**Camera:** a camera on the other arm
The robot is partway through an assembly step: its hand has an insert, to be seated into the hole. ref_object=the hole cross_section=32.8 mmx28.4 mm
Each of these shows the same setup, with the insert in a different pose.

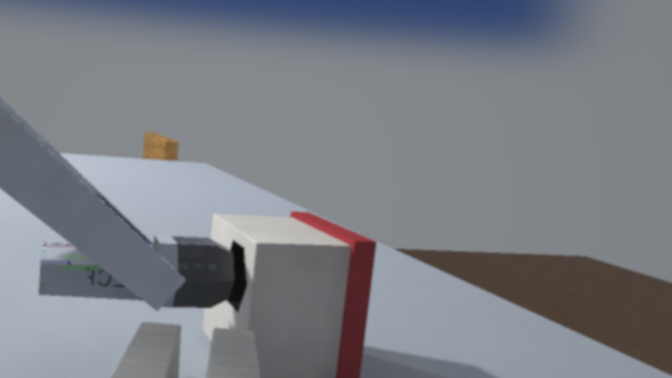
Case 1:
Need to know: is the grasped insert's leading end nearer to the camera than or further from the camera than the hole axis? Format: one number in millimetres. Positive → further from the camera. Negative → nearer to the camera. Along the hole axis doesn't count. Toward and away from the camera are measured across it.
-5
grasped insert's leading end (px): [227, 272]
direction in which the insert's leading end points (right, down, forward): [0.97, 0.06, 0.23]

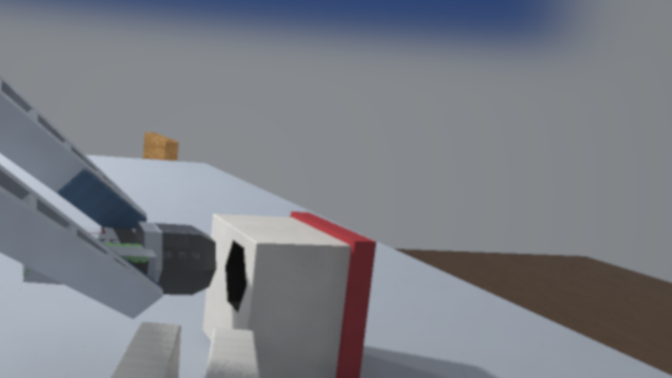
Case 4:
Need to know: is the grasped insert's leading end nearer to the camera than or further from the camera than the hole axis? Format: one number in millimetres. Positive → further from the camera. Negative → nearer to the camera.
0
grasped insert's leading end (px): [209, 260]
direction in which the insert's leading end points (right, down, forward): [0.95, 0.07, 0.31]

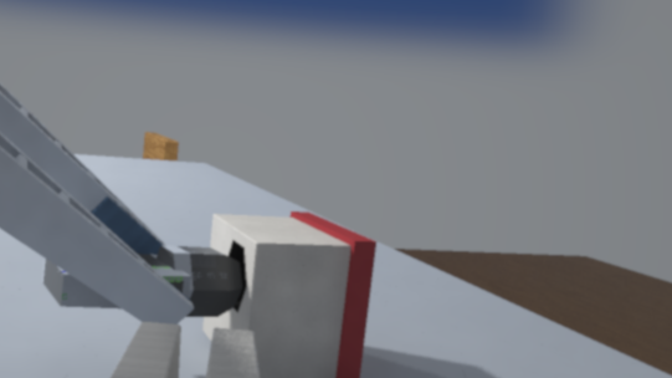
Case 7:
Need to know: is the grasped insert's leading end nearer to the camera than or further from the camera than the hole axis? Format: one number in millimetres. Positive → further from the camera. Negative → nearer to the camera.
1
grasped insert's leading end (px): [230, 281]
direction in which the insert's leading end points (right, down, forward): [0.90, 0.07, 0.42]

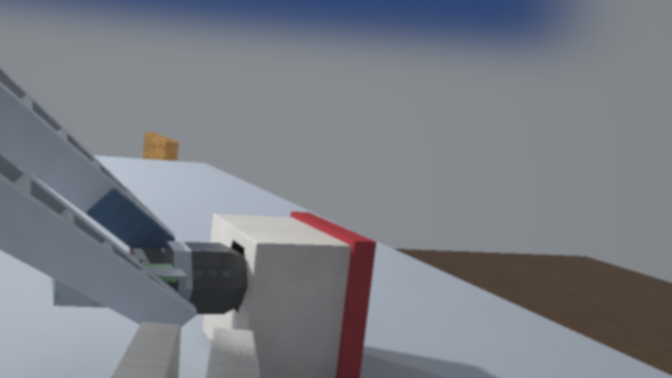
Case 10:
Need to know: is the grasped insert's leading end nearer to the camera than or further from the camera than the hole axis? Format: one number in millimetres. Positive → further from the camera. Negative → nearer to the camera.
-7
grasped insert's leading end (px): [240, 278]
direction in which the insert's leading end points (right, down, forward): [0.96, 0.05, 0.26]

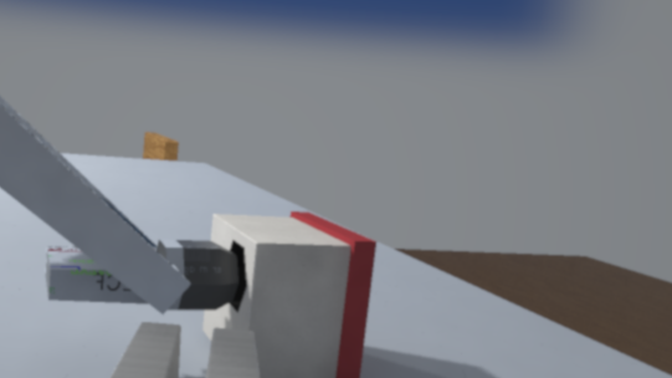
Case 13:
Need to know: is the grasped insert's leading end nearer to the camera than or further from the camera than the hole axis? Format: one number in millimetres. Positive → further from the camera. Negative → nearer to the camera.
0
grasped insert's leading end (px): [230, 275]
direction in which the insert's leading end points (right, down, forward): [0.96, 0.05, 0.28]
